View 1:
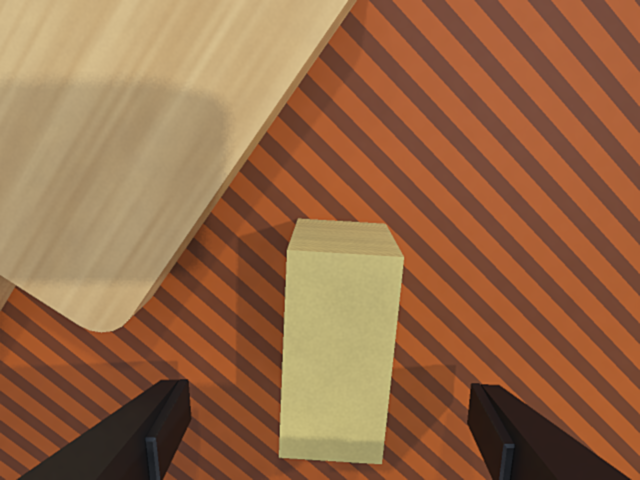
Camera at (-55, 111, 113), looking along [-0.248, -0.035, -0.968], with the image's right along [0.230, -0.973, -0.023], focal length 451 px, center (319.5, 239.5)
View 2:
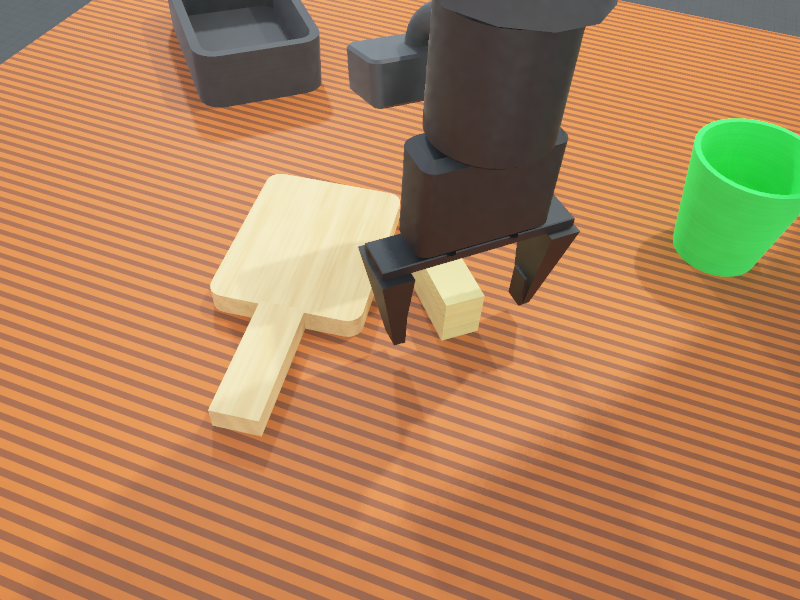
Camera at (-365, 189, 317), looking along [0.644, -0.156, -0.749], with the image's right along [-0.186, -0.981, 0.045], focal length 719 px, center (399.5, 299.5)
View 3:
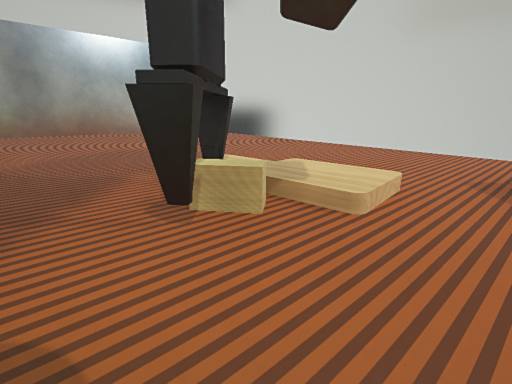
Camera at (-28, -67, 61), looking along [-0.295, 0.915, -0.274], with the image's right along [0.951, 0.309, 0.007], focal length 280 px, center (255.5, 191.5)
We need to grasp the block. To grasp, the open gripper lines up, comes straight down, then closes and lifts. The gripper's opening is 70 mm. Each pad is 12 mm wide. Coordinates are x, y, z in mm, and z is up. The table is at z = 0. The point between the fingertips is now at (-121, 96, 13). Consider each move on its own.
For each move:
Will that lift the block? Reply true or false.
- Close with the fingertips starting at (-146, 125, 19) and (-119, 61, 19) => false
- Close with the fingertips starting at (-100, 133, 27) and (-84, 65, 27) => true
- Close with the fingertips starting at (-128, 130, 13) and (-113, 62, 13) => true
